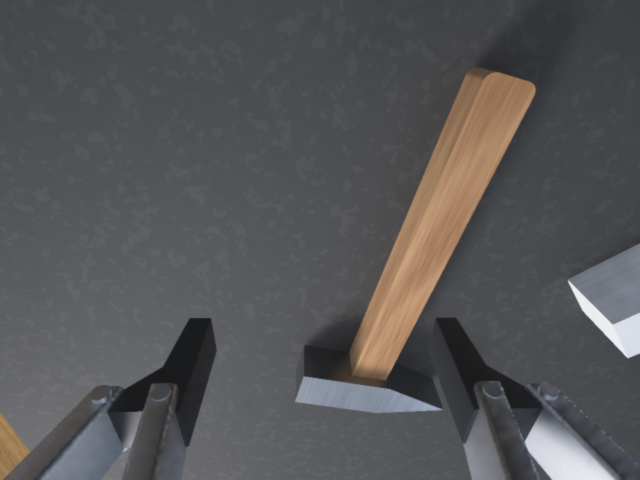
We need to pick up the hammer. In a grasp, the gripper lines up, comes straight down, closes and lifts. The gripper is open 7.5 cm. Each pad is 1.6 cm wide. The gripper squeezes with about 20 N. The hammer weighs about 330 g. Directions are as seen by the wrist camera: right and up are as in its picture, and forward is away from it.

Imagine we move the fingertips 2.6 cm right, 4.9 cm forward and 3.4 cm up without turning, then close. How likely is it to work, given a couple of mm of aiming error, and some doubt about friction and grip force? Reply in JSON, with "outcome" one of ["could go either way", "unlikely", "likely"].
{"outcome": "could go either way"}
